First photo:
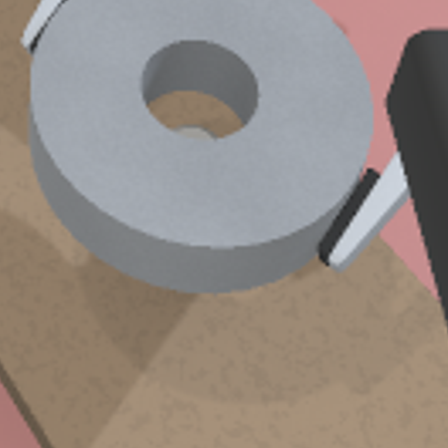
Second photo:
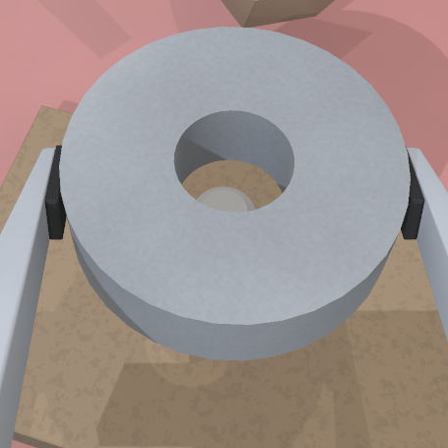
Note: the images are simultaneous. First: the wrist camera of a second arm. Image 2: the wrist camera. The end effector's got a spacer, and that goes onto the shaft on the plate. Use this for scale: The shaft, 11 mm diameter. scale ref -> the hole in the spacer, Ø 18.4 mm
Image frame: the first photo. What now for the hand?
It's lined up and straight, so guide it straight on.
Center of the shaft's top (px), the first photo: (194, 148)
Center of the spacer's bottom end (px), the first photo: (191, 138)
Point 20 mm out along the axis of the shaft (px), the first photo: (206, 79)
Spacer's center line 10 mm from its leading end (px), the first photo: (196, 104)
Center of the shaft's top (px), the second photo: (224, 210)
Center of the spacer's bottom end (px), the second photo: (230, 206)
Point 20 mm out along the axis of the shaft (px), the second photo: (227, 144)
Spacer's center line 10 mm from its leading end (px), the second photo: (232, 175)
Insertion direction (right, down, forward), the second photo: [0.01, 0.54, 0.84]
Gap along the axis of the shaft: 1.7 mm
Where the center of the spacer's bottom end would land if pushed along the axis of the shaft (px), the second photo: (229, 211)
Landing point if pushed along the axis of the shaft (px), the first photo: (190, 143)
